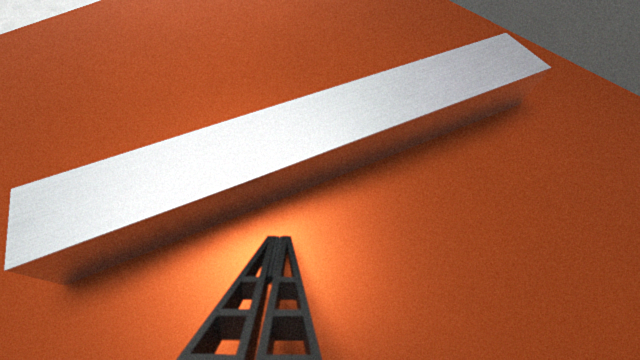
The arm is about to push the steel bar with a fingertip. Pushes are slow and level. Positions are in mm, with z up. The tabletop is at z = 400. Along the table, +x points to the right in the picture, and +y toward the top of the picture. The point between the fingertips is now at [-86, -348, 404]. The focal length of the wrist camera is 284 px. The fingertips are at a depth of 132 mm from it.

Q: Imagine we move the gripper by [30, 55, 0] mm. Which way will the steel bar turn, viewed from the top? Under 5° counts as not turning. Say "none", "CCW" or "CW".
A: none

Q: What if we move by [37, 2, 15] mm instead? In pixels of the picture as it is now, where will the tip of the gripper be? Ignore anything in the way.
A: [363, 224]

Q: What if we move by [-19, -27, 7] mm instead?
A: [224, 299]
